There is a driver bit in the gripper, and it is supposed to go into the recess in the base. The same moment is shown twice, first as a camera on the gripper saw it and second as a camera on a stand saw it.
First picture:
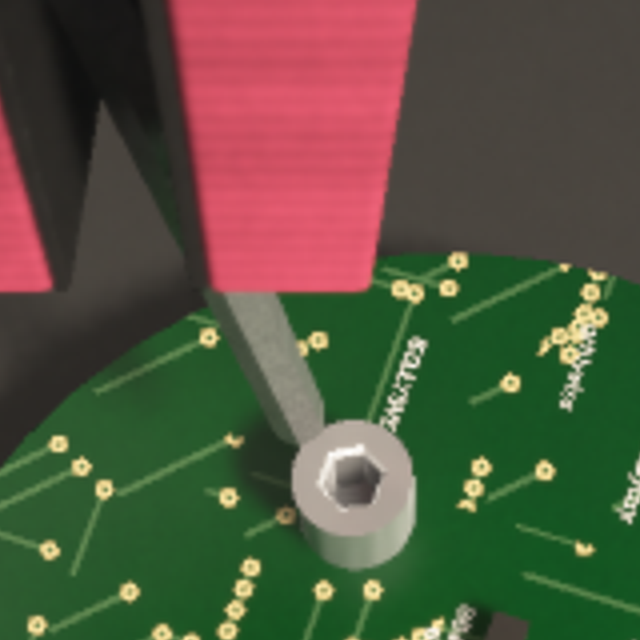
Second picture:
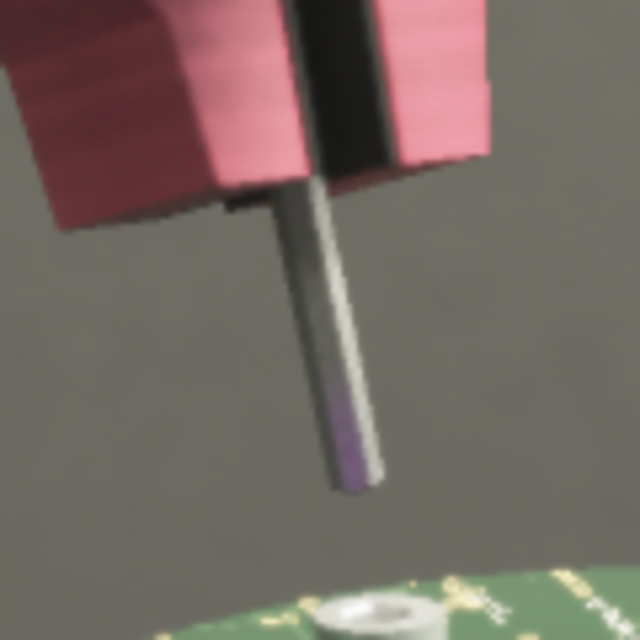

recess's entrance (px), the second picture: (378, 613)
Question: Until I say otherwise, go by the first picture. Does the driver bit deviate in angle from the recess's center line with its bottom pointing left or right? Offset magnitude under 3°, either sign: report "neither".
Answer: right
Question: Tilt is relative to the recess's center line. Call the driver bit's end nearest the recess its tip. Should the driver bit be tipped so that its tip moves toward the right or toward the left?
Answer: Its tip should move toward the left.
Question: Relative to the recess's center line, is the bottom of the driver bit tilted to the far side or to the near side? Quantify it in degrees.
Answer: near side, 4°
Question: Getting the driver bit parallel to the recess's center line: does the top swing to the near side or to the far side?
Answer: near side
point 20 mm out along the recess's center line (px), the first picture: (325, 293)
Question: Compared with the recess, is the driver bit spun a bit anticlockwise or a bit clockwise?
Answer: anticlockwise
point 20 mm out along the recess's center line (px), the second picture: (371, 330)
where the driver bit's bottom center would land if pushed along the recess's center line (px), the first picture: (317, 499)
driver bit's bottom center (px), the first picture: (302, 423)
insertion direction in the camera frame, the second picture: [0.02, 0.94, 0.35]
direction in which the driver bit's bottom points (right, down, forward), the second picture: [0.19, 0.90, 0.40]
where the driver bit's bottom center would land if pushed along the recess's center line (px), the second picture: (361, 624)
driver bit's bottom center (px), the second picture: (357, 485)
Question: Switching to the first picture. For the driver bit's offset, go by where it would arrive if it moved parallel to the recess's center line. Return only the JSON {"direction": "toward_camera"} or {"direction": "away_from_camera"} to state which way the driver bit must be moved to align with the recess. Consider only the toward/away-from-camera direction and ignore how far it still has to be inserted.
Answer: {"direction": "away_from_camera"}
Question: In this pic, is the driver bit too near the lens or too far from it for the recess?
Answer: Too near
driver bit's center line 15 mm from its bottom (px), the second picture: (314, 277)
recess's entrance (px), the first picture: (352, 477)
